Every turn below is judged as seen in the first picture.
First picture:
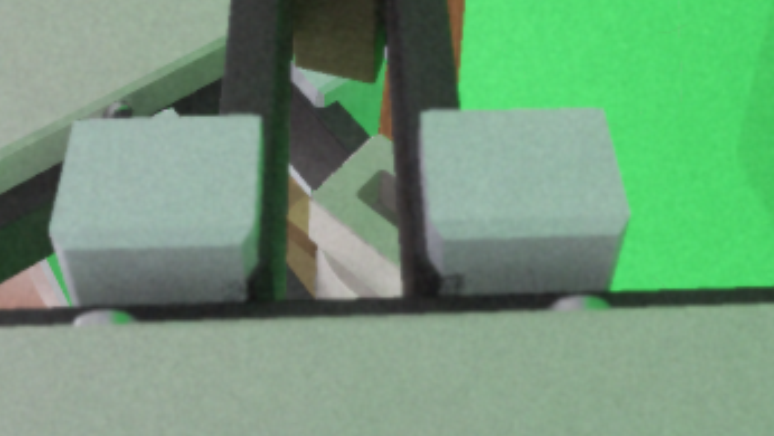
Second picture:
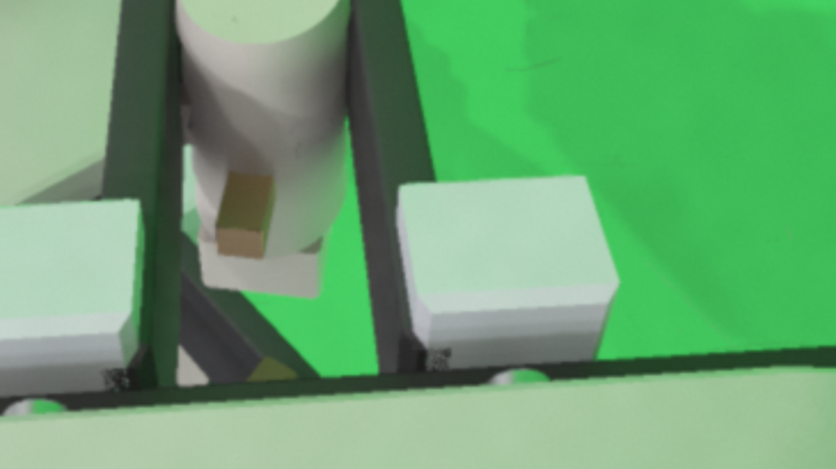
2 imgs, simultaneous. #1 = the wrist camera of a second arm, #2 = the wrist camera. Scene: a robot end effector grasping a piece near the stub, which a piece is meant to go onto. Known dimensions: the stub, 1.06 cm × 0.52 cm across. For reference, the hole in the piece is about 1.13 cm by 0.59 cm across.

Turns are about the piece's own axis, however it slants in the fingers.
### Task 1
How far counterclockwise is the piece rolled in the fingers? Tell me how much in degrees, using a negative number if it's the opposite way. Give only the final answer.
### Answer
+12
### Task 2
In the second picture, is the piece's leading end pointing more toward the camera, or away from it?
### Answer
away
